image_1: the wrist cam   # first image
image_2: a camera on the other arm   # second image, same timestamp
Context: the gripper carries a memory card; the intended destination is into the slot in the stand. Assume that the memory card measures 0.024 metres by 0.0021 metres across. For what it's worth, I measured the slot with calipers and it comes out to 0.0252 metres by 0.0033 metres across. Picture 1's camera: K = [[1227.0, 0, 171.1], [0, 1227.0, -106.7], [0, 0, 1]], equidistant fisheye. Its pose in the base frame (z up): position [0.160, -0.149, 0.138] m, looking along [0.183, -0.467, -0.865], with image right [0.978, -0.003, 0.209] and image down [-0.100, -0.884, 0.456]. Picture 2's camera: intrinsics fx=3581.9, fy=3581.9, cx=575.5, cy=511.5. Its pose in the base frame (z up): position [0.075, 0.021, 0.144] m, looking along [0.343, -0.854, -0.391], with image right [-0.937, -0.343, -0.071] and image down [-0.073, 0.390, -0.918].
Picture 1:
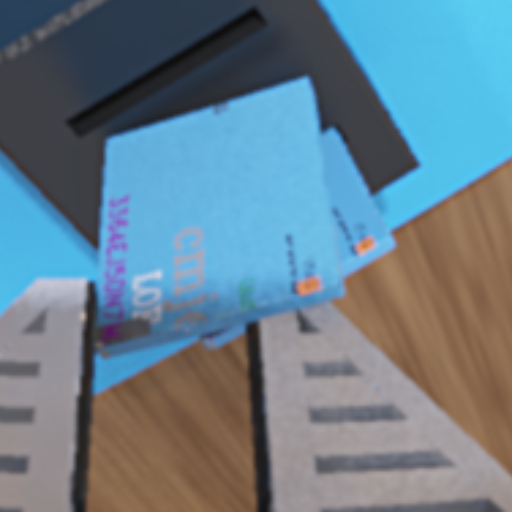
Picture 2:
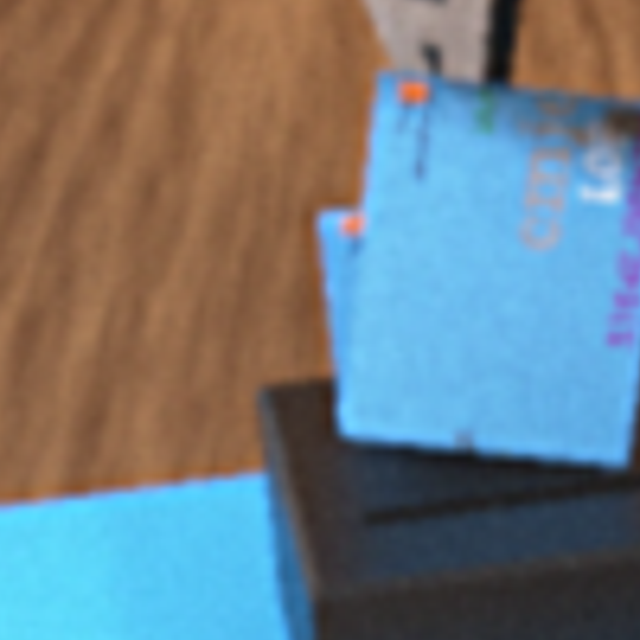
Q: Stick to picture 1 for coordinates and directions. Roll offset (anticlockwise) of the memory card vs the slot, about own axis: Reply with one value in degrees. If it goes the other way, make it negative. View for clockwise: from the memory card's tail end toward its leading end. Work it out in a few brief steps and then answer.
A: Across its leading end, its midline runs from [111, 145] to [310, 83]
Matched to the slot, that would run from [118, 156] to [303, 71]
So it's rolled about 9° clockwise
Answer: -9

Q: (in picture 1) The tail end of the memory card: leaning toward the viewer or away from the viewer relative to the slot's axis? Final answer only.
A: toward

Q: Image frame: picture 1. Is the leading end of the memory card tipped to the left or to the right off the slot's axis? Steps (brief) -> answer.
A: Leading end at [209, 115]
30 mm back along its center line: [216, 309]
If it were straight, that would be at [283, 304]
The difference has a component of 63.4 px to the left
At about 10.67 px/mm, that's 63.4 / 10.67 = 5.9 mm
Its tail end leans asin(5.9 / 30) = 11° that way, so its leading end points to the right
Answer: right

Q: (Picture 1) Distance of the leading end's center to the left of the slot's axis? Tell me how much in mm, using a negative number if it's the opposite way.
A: -2.9

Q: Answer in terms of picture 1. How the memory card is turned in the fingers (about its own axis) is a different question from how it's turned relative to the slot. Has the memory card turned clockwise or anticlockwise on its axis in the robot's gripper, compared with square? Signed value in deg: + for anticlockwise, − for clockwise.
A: 21

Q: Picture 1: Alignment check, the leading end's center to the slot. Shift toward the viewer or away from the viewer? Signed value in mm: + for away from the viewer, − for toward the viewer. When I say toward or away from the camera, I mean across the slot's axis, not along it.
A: -5.8

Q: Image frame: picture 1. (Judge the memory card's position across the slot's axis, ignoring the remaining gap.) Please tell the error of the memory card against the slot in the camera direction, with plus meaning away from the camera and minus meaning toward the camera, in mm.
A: +5.8 mm
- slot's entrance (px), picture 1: [165, 73]
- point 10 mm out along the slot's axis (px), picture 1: [185, 128]
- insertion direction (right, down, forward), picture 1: [-0.21, -0.46, 0.87]
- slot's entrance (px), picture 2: [514, 499]
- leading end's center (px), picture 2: [483, 446]
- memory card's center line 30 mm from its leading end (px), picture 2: [525, 114]
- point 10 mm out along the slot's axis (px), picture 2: [505, 386]
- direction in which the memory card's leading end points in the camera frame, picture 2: [-0.12, 0.88, 0.46]
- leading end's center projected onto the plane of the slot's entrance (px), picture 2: [486, 473]
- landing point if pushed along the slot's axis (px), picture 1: [204, 102]
